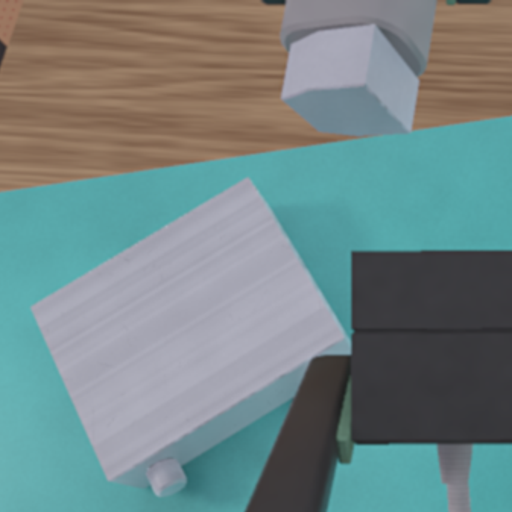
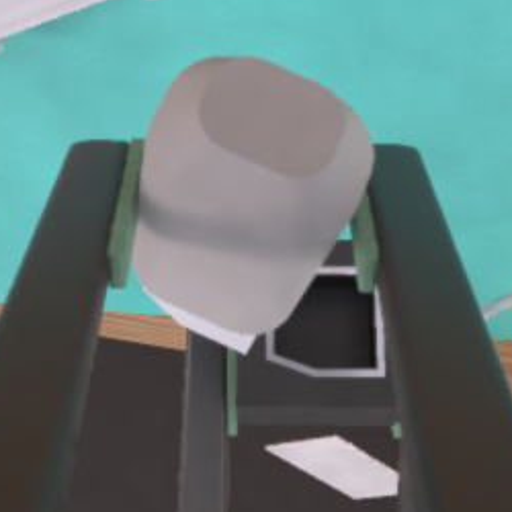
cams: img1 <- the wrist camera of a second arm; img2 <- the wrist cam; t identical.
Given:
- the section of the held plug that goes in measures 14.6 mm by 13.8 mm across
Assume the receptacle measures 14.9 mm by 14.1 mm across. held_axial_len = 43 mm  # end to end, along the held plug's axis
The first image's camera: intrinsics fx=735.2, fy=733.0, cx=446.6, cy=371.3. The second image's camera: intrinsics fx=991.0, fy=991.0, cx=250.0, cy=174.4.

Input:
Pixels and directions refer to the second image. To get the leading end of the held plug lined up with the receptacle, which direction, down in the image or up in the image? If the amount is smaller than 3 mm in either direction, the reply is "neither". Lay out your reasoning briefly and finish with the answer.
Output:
Tip at [212, 281], receptacle at [324, 320]
Gap along the axis ≈ 22.0 mm
Pushed straight in, it lands at [217, 318]
Its miss has a component of 2.3 px up in the image
Scale that way ≈ 6.8 px/mm
Offset = 2.3 / 6.8 = 0.3 mm
Final answer: neither
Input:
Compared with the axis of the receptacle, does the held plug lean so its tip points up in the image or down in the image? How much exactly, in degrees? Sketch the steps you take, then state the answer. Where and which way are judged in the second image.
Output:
Tip at [212, 281]
30 mm back along its center line: [249, 181]
If it were straight, that would be at [202, 204]
The difference has a component of 24.7 px up in the image
At about 9.76 px/mm, that's 24.7 / 9.76 = 2.5 mm
Its tail end leans asin(2.5 / 30) = 5° that way, so its tip points down in the image
Final answer: 5° down
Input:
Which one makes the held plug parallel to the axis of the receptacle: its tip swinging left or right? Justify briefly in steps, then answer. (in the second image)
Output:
Tip at [212, 281]
30 mm back along its center line: [249, 181]
If it were straight, that would be at [202, 204]
The difference has a component of 46.0 px right
At about 10.34 px/mm, that's 46.0 / 10.34 = 4.4 mm
Its tail end leans asin(4.4 / 30) = 8° that way, so its tip points left
Final answer: Right
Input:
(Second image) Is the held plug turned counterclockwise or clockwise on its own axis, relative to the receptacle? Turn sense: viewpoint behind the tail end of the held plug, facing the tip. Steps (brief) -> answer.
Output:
Across its tip, its midline runs from [159, 257] to [266, 305]
Matched to the receptacle, that would run from [153, 278] to [270, 284]
So it's rolled about 23° clockwise
Final answer: Clockwise
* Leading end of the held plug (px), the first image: [343, 114]
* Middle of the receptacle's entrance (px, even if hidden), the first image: [454, 267]
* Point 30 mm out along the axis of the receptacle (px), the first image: [453, 57]
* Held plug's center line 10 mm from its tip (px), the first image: [354, 48]
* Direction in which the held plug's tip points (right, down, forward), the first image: [-0.14, 0.98, -0.12]
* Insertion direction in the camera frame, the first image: [0.00, 1.00, -0.04]
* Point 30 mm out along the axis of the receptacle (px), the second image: [343, 267]
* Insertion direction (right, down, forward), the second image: [0.00, 0.35, 0.94]
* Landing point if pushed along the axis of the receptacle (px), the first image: [343, 268]
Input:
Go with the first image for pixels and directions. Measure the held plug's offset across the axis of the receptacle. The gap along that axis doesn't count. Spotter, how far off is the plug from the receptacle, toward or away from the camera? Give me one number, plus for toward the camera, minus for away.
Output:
-1.4 mm
